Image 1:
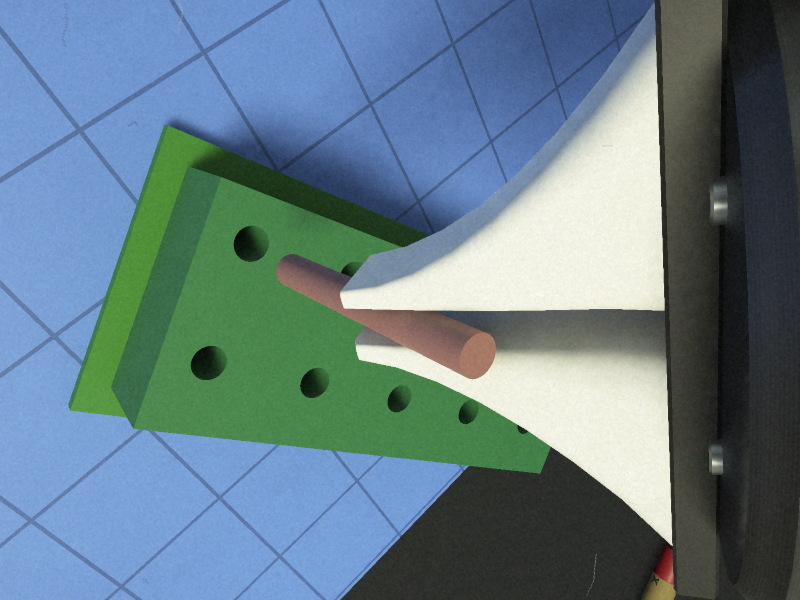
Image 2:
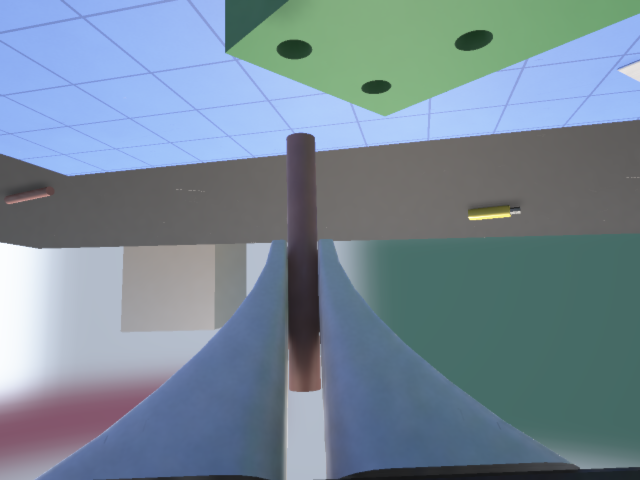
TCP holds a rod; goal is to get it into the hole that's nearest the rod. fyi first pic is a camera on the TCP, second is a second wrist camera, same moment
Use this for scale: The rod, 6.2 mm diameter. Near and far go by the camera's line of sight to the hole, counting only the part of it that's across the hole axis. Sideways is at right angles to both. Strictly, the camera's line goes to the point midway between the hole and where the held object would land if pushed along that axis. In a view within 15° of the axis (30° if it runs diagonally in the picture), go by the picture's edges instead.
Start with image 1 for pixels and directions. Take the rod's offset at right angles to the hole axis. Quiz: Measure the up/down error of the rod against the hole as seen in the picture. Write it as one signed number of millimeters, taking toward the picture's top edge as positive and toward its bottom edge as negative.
-1.0 mm
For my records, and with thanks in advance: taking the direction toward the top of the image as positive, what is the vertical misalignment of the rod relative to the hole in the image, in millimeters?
-1.0 mm
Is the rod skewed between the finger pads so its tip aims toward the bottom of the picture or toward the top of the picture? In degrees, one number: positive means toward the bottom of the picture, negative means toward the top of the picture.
0
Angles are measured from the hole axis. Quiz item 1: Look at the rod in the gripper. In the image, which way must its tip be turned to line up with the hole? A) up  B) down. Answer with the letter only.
A
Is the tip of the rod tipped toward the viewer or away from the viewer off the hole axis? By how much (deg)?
Toward, 1 deg
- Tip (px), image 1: (291, 270)
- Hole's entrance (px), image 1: (251, 243)
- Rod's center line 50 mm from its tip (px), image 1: (469, 352)
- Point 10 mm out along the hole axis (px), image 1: (270, 253)
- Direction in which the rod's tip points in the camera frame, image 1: [-0.60, -0.25, 0.76]
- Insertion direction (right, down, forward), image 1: [-0.57, -0.26, 0.78]
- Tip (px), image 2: (300, 138)
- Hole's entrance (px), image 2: (294, 49)
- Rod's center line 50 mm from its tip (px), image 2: (304, 380)
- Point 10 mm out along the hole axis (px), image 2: (295, 93)
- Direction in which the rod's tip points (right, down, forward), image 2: [-0.02, -0.99, 0.16]
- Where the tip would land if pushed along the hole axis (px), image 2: (299, 50)
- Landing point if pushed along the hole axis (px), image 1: (251, 248)
